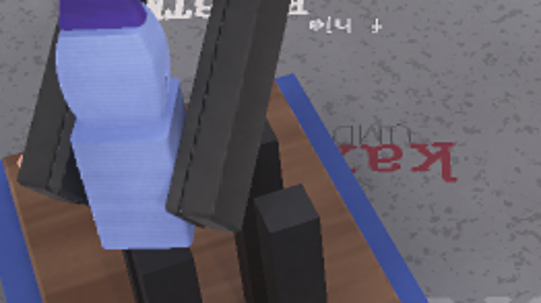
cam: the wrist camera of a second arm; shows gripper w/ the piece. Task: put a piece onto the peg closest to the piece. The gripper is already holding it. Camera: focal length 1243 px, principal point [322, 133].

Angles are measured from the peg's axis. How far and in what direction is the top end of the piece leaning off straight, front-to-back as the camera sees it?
2° away from the camera

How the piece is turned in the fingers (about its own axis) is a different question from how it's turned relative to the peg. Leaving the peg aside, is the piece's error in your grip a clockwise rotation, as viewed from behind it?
No

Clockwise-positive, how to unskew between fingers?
+14°

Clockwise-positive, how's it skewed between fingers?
-14°

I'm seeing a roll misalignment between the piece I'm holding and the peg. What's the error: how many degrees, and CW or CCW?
24° CW
